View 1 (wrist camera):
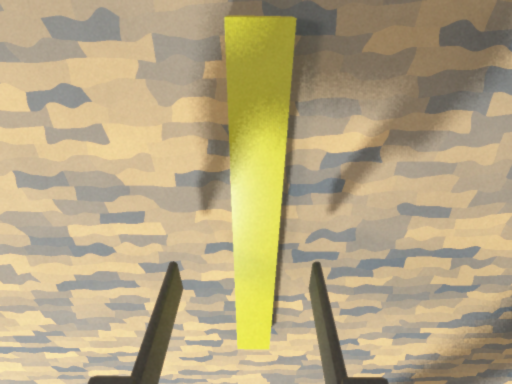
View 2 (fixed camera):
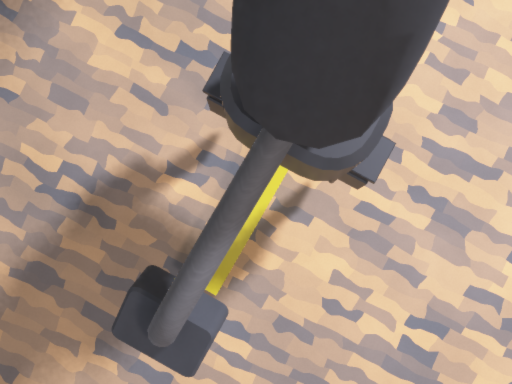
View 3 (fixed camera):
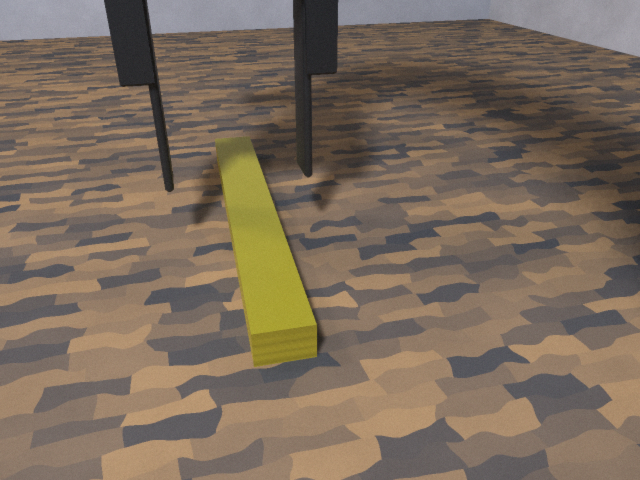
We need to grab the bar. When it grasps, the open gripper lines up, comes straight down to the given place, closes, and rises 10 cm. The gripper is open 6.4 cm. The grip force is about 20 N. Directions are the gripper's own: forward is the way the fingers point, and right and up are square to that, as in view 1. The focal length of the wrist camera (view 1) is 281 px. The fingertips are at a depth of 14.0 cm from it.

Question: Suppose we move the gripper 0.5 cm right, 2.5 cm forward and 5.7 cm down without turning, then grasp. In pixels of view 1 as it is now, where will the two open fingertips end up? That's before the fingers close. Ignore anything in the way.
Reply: (209, 301) and (302, 301)

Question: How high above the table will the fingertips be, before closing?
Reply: 0.7 cm

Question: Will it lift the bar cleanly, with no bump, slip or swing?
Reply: Yes.

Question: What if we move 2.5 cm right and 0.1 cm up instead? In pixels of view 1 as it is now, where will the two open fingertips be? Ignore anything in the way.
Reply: (231, 273) and (361, 273)

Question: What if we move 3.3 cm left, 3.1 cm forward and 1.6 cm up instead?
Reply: (129, 211) and (244, 210)

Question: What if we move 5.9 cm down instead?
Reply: (196, 338) and (301, 339)
